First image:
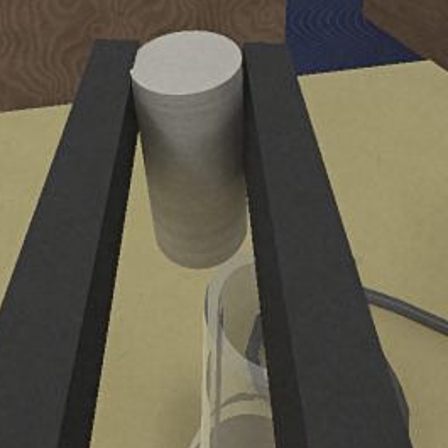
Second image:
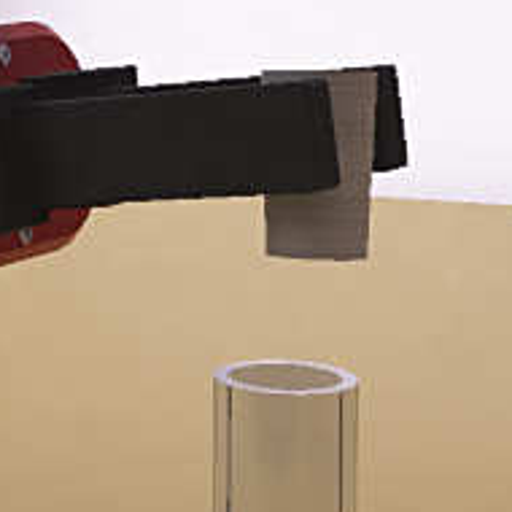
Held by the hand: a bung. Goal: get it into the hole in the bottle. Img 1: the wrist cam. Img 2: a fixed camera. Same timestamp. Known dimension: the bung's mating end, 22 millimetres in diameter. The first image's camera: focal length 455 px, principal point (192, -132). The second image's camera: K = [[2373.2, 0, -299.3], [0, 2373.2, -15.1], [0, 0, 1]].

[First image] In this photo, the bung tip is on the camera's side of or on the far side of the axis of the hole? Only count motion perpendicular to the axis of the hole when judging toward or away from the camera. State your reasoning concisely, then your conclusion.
The first image: tip at (200, 221), hole at (268, 309)
The second image: tip at (316, 256), hole at (285, 376)
Let g be the gap along the axis, d the offset away from the first image's camera, and s the offset to the right in the first image
s ≈ -15.5 mm
In the first image it looks 11.6 mm out along the axis: 0.65 g + 0.75 d + 0.06 s = 11.6
In the second image it looks 25.1 mm out along the axis: 0.97 g - 0.13 d - 0.2 s = 25.1
Solving: g = 22.3 mm, d = -2.6 mm
Final answer: camera's side
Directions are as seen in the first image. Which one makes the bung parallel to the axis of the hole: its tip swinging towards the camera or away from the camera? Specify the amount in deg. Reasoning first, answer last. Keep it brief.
If it were straight, the bung would be seen about 47° from end-on
It's seen about 44° from end-on
Its rear end leans 47 - 44 = 3° towards the camera, so its tip points away from the camera
Final answer: towards, 3°
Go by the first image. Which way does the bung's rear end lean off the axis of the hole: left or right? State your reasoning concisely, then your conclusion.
Tip at (200, 221)
30 mm back along its center line: (189, 97)
If it were straight, that would be at (203, 93)
The difference has a component of 13.8 px left
At about 4.69 px/mm, that's 13.8 / 4.69 = 2.9 mm
Its rear end leans asin(2.9 / 30) = 6° that way, so its tip points right
Final answer: left
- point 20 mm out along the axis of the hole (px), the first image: (271, 229)
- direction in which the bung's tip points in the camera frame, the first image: [0.09, 0.99, 0.14]
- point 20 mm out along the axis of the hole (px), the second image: (286, 280)
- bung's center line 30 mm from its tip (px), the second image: (318, 112)
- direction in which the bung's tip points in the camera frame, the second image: [-0.02, 1.00, -0.03]
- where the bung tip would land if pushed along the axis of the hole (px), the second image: (315, 361)
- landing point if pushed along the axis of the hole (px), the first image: (198, 312)
